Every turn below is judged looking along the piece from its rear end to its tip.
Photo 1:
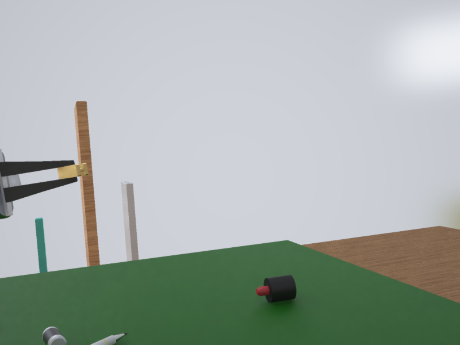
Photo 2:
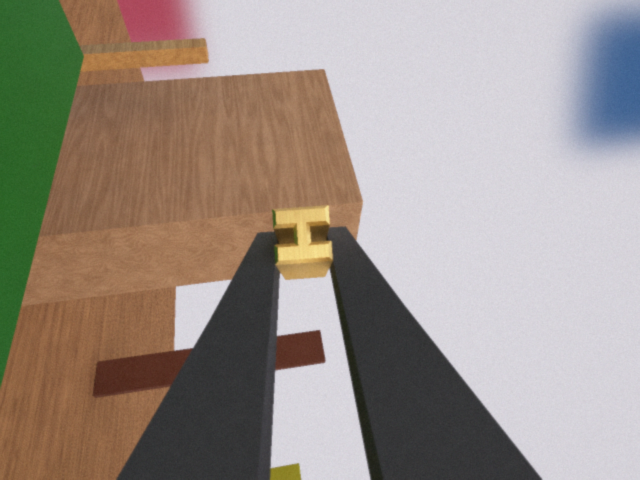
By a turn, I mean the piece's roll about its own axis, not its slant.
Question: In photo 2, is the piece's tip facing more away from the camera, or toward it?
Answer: away
